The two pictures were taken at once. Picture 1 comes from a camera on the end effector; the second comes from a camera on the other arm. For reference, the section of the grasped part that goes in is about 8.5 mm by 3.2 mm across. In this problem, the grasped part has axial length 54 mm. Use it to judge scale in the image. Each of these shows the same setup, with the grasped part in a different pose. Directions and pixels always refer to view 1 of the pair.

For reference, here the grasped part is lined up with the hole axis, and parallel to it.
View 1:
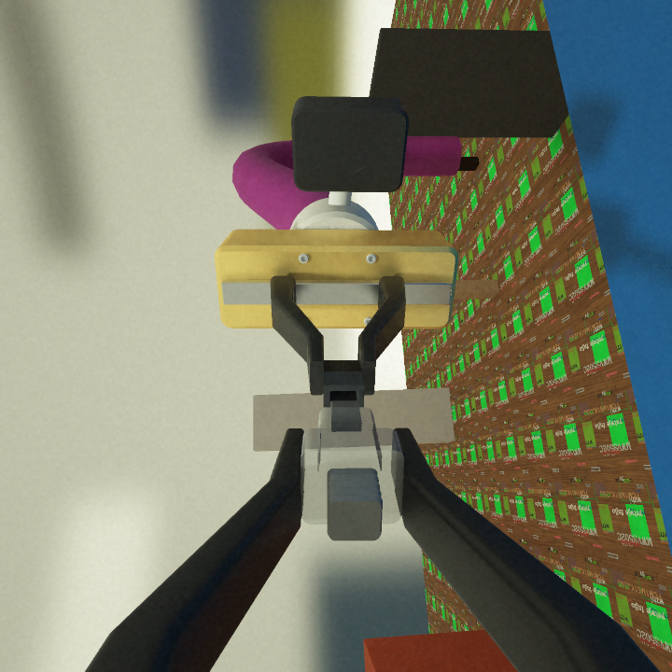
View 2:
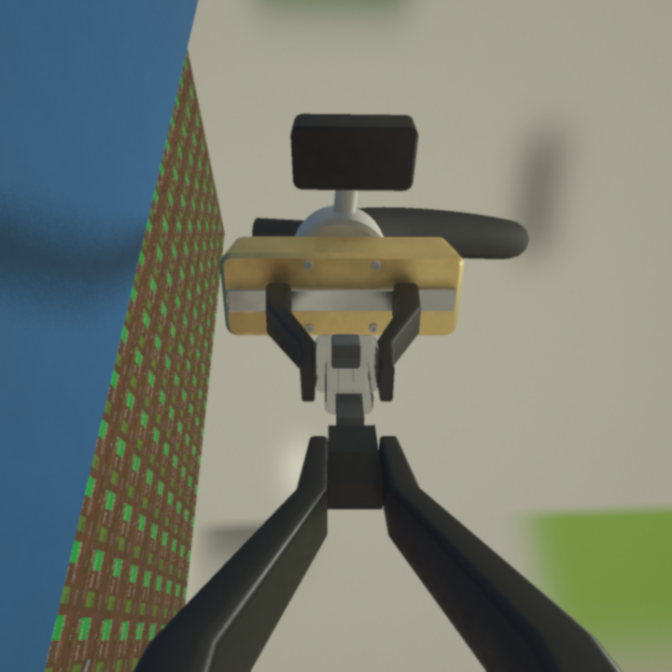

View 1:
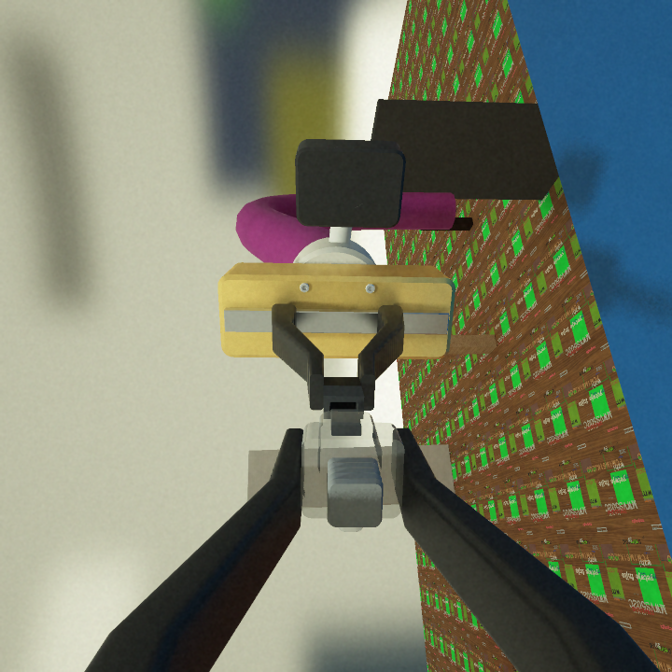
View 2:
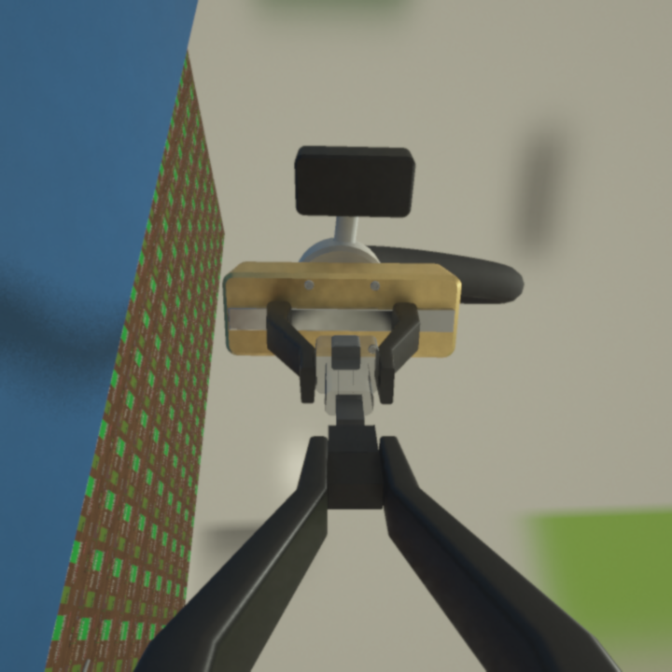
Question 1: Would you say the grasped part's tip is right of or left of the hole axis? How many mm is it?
0 mm
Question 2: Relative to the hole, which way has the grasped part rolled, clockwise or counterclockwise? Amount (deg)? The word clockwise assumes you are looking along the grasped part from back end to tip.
0°
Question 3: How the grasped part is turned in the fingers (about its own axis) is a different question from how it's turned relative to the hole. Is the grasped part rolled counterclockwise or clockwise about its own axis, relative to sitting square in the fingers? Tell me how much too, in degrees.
1° clockwise
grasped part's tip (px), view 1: [344, 413]
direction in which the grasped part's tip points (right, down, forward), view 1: [-0.02, -0.18, 0.98]

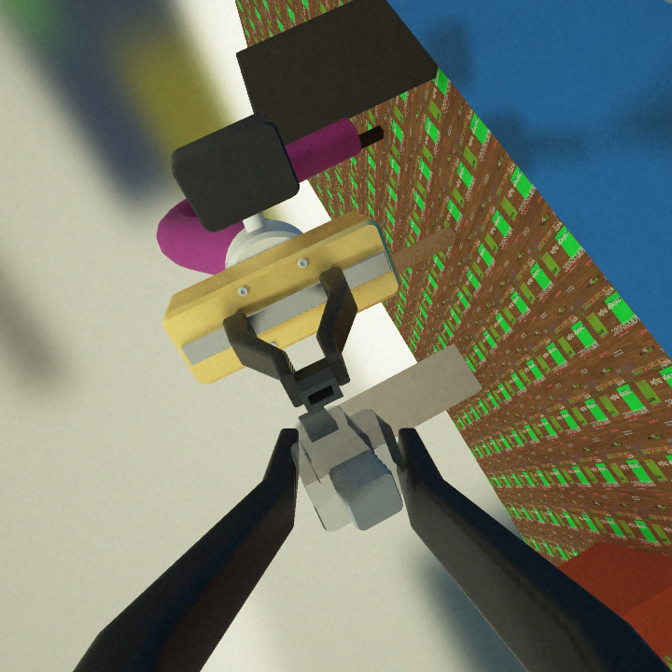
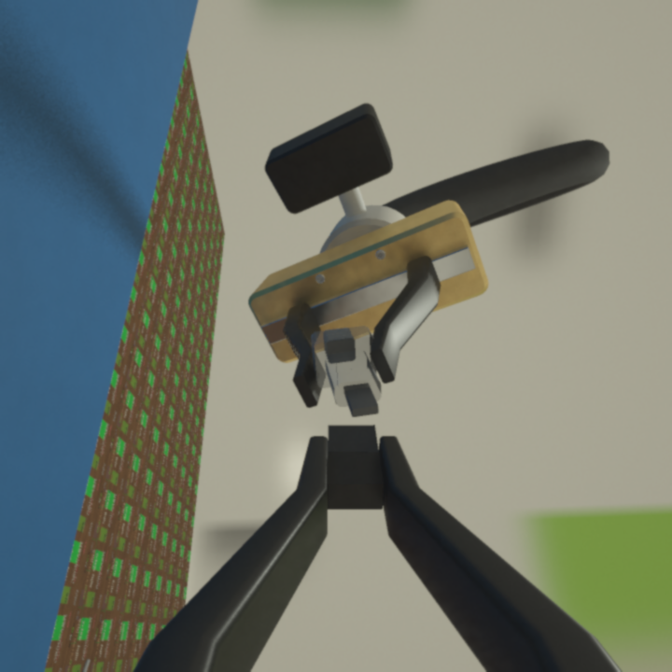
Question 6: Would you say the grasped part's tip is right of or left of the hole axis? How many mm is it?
5 mm left
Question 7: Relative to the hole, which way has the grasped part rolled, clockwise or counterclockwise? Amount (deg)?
4° clockwise
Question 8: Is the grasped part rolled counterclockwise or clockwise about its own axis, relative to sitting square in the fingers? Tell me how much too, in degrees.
22° counterclockwise
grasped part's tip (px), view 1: [311, 415]
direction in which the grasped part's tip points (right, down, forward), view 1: [-0.28, -0.16, 0.94]

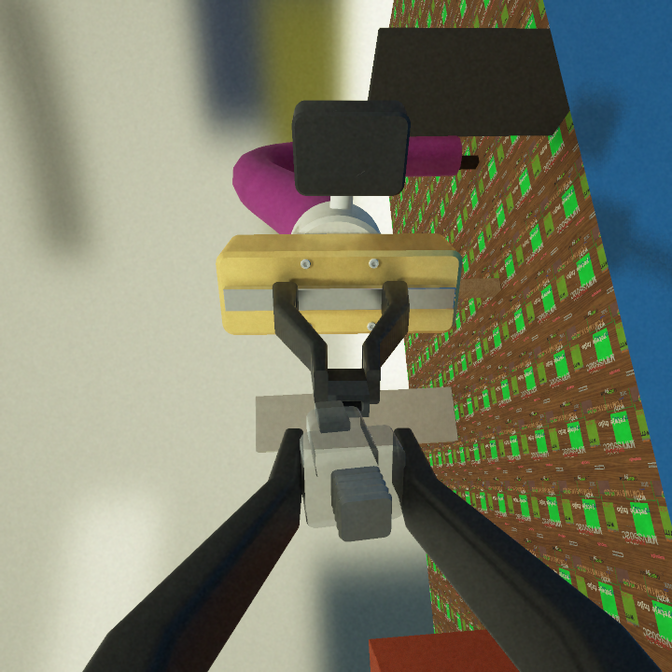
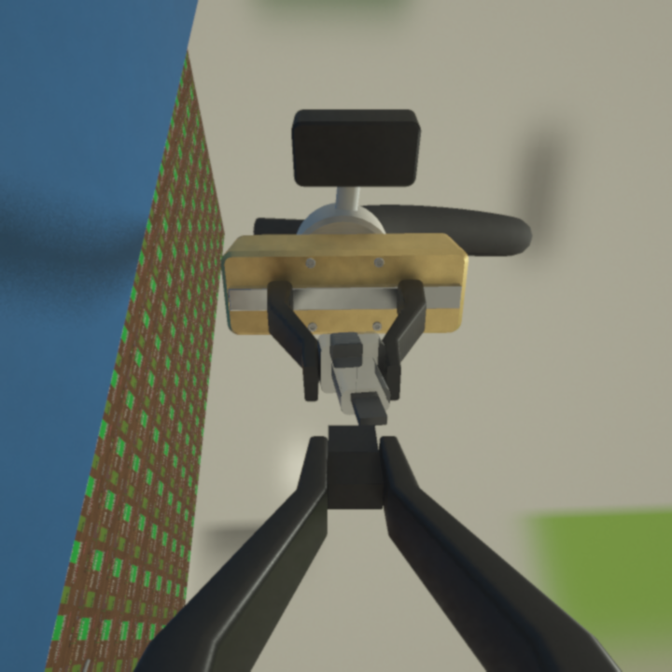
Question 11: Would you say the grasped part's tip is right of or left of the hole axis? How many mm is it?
6 mm left
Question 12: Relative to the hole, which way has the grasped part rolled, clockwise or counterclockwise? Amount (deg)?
1° counterclockwise
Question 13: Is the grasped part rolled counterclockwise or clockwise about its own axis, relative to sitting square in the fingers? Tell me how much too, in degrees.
1° counterclockwise
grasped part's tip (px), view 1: [328, 405]
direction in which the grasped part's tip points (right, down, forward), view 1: [-0.16, -0.28, 0.95]

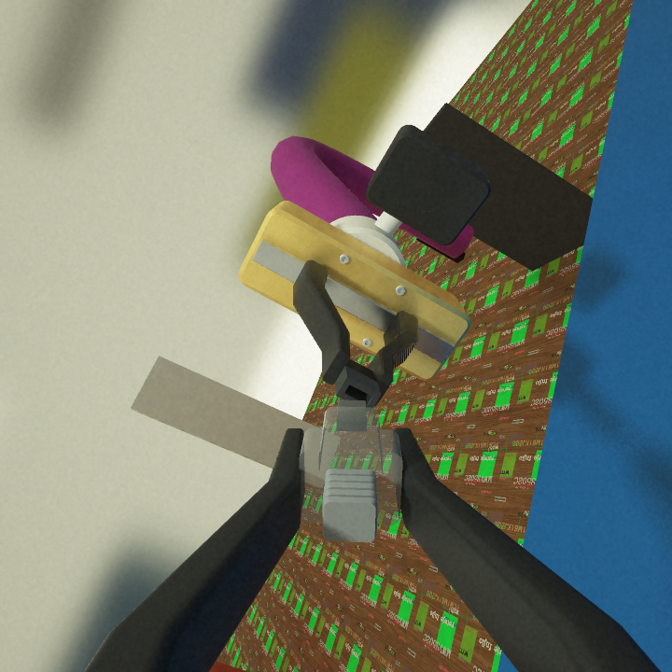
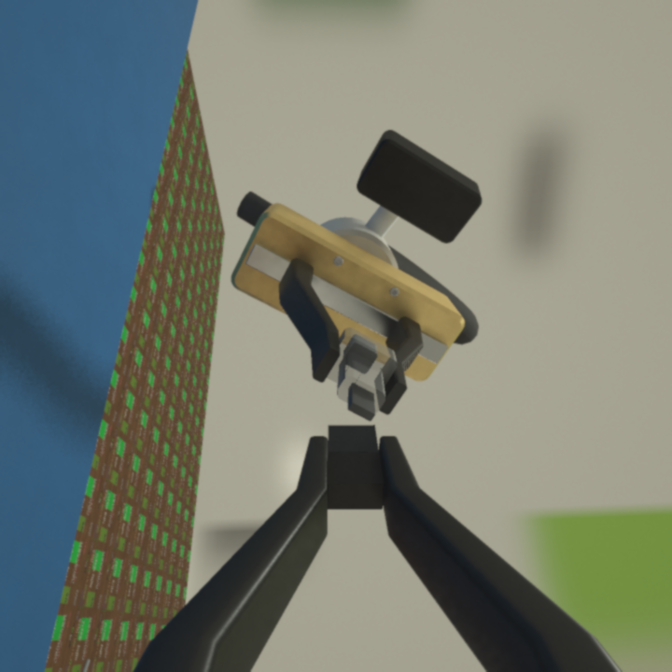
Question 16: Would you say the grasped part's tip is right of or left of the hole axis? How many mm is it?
3 mm left
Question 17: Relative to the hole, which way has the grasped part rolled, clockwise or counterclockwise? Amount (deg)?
29° counterclockwise
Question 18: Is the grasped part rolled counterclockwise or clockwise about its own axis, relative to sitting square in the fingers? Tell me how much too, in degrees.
0°
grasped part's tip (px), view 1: [351, 404]
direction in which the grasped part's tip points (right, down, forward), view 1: [0.04, -0.30, 0.95]

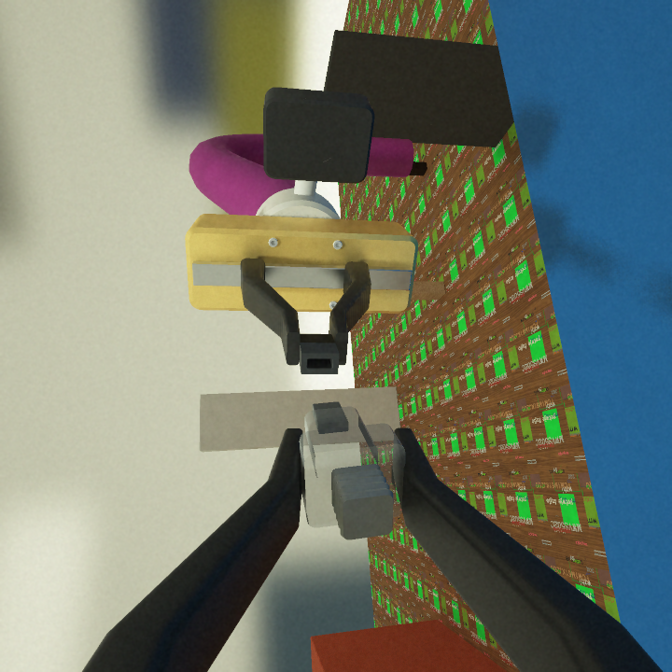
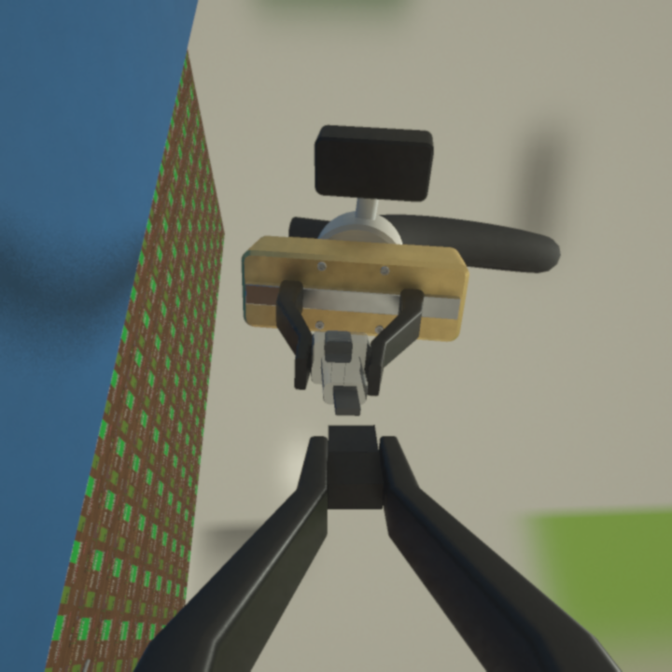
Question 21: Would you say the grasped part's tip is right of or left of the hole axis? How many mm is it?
2 mm left
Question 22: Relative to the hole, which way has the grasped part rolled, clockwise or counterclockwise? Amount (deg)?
4° counterclockwise
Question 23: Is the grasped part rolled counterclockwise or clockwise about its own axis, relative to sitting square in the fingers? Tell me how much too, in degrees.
2° counterclockwise
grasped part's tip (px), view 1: [325, 407]
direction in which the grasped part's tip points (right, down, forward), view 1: [-0.18, -0.27, 0.95]
